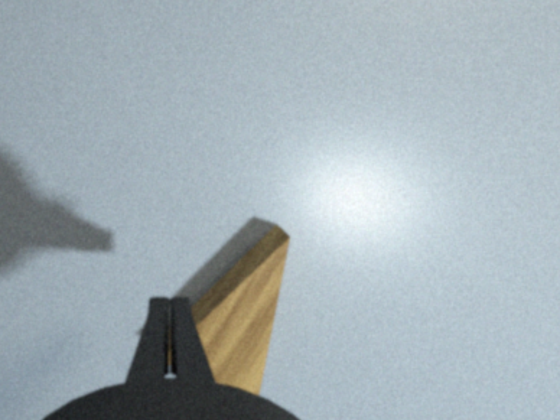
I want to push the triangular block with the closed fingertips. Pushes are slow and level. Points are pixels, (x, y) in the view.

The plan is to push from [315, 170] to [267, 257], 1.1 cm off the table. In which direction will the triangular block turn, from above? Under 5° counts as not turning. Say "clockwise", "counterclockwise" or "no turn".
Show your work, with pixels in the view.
In the view, it goes mostly down.
The center of mass is at [231, 324].
The push's line passes through the center of mass.
Pushing down, through the center of mass, slides it with almost no turn.
Answer: no turn
